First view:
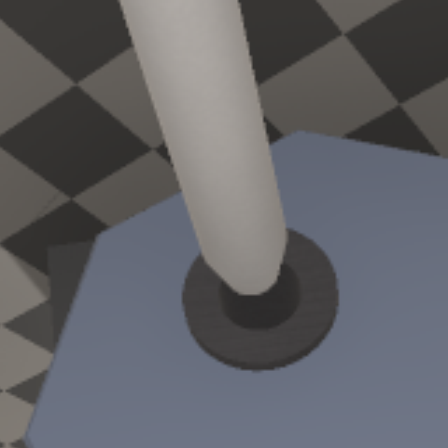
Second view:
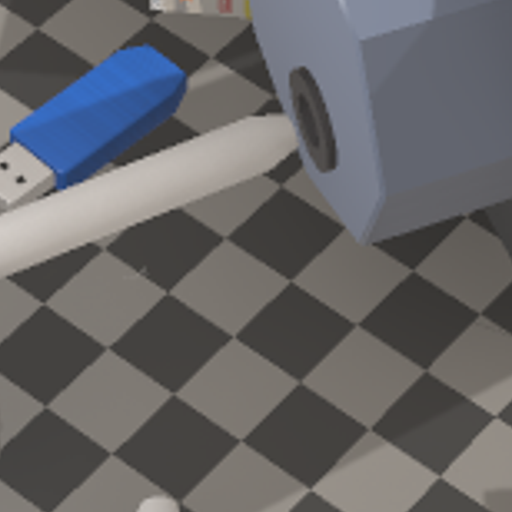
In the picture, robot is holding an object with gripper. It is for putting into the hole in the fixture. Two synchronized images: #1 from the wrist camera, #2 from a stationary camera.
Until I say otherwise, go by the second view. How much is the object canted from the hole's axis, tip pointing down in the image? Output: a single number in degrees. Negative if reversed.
-4
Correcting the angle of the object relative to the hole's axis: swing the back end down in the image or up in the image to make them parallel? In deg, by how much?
4° up
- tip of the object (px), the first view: [252, 273]
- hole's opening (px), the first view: [259, 293]
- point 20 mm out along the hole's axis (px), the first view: [244, 196]
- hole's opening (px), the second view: [308, 121]
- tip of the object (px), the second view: [291, 130]
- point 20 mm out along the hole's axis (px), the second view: [212, 150]
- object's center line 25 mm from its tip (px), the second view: [173, 177]
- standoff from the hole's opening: 3.9 mm
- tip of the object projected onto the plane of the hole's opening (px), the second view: [309, 125]
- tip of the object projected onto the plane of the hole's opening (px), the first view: [255, 289]
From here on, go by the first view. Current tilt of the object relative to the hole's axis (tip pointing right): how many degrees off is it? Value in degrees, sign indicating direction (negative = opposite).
4
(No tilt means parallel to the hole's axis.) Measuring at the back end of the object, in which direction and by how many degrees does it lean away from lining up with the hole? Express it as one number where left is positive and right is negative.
+4°
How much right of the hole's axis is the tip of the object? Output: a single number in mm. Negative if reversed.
-0.5
